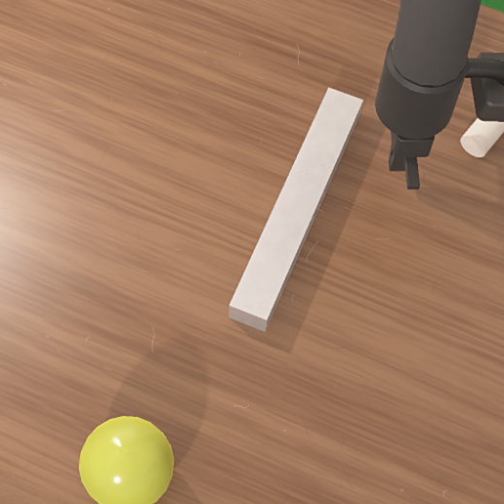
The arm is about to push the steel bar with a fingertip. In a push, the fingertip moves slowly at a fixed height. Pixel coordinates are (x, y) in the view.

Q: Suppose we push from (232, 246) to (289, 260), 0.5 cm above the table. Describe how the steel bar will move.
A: It slides, and turns counterclockwise by about 15° (seen from above).
